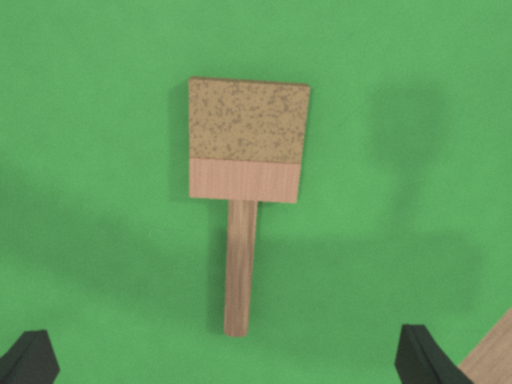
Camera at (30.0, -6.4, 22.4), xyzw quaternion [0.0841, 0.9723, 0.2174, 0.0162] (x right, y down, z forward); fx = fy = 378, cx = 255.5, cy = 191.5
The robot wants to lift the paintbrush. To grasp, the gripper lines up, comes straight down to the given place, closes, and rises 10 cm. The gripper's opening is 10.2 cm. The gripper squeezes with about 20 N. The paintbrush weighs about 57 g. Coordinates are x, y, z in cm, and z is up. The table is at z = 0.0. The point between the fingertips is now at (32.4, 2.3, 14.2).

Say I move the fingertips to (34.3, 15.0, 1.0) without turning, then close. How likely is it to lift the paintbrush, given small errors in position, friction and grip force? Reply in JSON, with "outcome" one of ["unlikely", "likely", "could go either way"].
{"outcome": "could go either way"}

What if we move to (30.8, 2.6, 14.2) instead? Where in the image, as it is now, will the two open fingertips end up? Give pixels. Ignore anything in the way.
(109, 350) and (451, 345)

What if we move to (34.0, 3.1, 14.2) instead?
(17, 374) and (347, 369)

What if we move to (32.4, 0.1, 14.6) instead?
(14, 302) and (401, 296)

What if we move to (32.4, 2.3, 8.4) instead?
(117, 243) and (351, 239)

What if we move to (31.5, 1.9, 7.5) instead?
(140, 222) and (365, 218)
